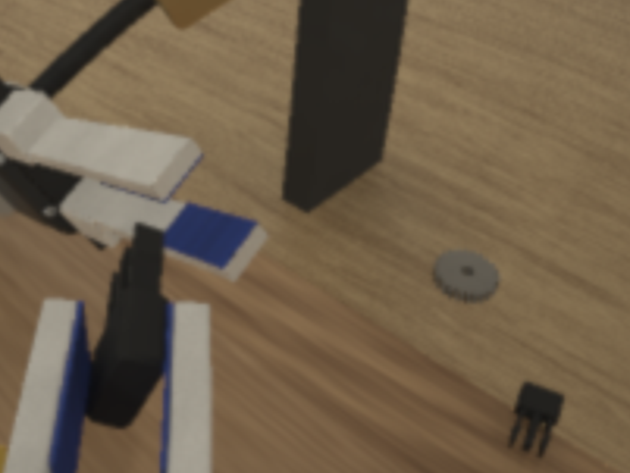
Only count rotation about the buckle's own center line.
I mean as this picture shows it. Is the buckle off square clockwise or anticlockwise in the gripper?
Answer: clockwise

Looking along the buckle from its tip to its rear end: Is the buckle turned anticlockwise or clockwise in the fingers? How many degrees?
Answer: anticlockwise, 22°
